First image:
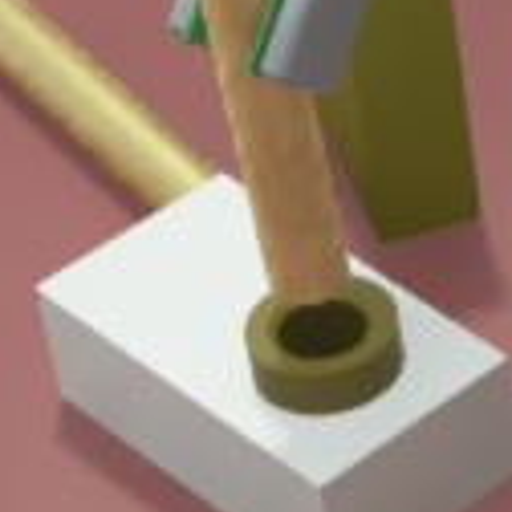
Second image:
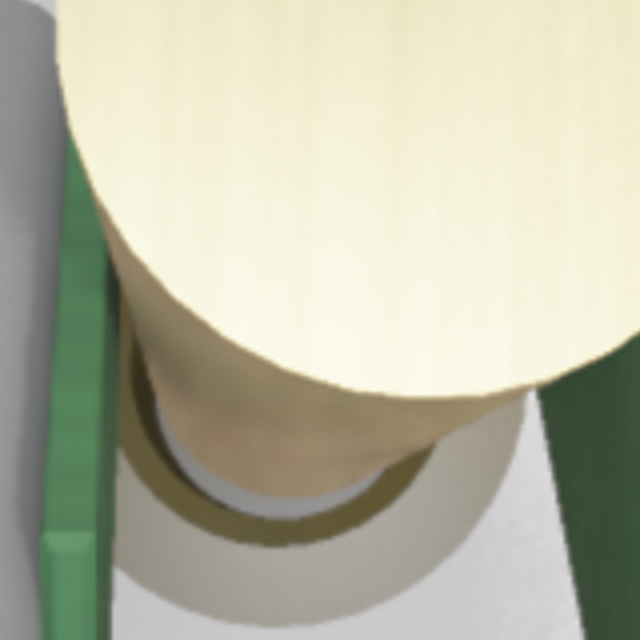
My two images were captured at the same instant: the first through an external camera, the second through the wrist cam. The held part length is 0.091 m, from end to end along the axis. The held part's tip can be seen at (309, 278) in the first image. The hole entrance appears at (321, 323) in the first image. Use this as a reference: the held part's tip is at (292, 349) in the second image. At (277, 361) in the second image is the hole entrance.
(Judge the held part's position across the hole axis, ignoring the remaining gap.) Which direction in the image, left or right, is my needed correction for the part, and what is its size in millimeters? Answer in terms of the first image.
Right, 1 mm
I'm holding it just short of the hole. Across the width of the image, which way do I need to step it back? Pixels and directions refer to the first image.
To the right.
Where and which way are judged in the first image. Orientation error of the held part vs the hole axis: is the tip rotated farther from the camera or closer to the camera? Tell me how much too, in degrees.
Closer, 1 degree
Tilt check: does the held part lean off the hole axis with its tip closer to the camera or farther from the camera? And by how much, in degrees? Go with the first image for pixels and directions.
Closer, 1 degree
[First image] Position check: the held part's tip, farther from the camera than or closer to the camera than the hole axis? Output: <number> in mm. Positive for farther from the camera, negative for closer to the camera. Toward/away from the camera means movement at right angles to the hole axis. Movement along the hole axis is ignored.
1
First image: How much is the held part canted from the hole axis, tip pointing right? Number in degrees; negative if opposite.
2
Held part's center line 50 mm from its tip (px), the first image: (258, 53)
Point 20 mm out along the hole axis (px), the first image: (306, 238)
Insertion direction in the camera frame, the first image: [0.03, 0.77, 0.63]
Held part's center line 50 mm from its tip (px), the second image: (335, 242)
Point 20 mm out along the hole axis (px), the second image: (271, 338)
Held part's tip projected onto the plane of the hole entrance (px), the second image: (294, 360)
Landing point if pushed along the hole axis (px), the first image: (317, 321)
